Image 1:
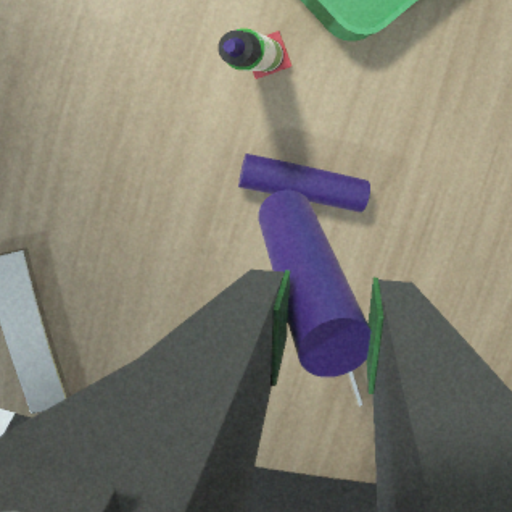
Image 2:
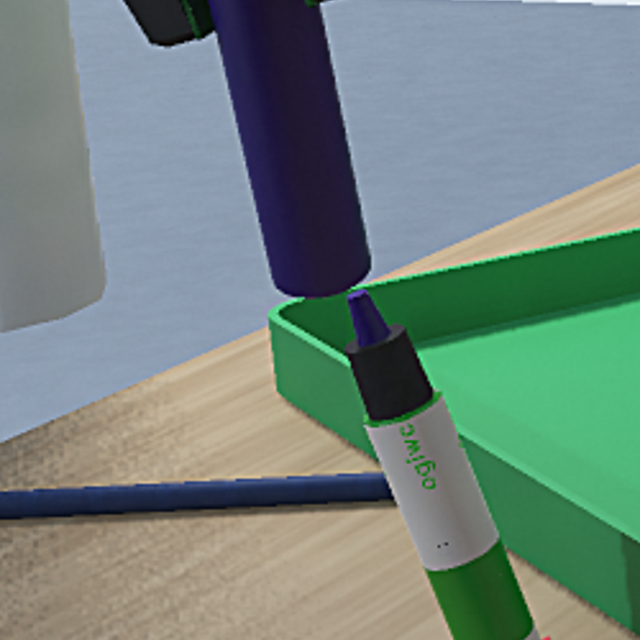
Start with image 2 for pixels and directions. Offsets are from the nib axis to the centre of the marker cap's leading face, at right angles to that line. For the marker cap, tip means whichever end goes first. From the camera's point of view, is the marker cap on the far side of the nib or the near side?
The near side

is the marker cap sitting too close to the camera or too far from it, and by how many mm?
too close to the camera, 50 mm

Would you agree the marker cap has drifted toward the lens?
Yes

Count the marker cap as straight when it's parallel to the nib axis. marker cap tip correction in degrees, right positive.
9

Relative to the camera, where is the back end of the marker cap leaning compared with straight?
Toward the camera

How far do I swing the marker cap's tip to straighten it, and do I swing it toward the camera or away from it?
19°, toward the camera
